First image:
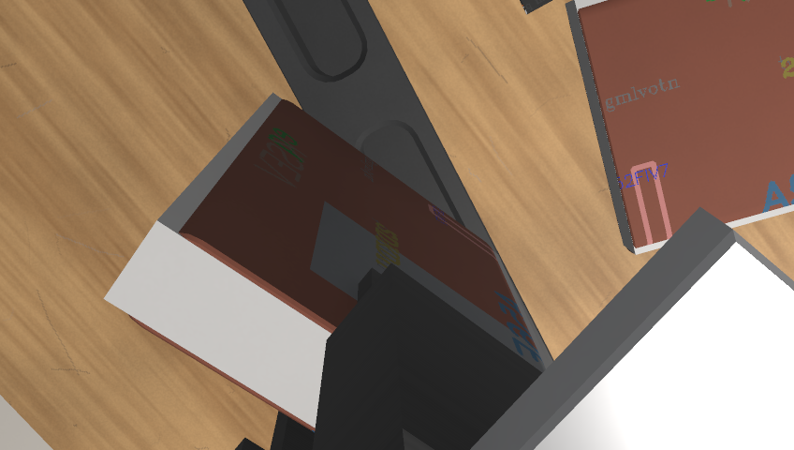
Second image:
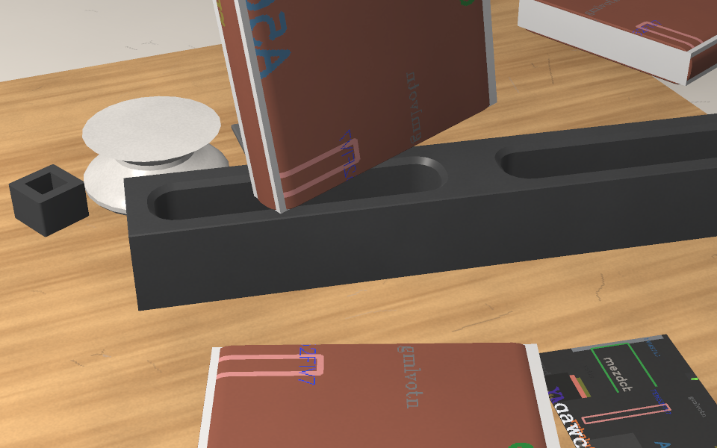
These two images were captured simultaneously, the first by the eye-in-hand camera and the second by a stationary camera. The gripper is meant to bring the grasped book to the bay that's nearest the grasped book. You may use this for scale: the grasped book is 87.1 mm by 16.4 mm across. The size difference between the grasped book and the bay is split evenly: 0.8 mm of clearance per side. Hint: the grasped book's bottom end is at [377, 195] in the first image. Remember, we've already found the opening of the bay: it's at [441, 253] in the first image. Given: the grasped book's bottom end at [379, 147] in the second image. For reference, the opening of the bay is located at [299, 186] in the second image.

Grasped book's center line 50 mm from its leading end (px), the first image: [378, 252]
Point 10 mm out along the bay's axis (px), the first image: [442, 261]
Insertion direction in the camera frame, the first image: [0.02, -0.20, 0.98]
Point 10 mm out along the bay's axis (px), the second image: [298, 158]
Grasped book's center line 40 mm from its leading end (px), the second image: [363, 31]
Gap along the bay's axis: 6 mm
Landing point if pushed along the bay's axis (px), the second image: [378, 163]
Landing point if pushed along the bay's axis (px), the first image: [378, 192]
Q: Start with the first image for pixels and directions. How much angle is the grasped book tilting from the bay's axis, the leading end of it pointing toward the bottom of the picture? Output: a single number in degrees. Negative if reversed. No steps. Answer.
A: -7
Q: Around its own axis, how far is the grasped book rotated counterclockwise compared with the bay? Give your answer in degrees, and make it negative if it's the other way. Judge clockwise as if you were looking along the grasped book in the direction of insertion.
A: +25
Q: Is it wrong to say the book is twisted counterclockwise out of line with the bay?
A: No
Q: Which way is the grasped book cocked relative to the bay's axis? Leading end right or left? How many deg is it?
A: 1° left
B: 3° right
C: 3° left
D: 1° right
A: C
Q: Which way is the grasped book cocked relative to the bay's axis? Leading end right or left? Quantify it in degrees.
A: Left, 3°
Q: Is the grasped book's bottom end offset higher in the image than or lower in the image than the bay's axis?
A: Higher
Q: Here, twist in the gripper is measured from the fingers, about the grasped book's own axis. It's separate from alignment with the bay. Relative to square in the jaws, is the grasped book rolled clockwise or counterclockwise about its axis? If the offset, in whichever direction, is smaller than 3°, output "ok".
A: ok
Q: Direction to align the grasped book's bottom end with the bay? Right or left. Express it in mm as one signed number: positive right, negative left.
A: +20
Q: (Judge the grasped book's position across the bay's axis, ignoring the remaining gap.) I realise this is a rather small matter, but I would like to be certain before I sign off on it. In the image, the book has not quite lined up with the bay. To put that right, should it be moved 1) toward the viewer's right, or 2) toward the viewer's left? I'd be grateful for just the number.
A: 1
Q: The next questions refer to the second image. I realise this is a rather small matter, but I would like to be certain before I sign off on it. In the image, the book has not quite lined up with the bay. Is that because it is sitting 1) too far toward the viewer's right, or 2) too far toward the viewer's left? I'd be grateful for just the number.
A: 1
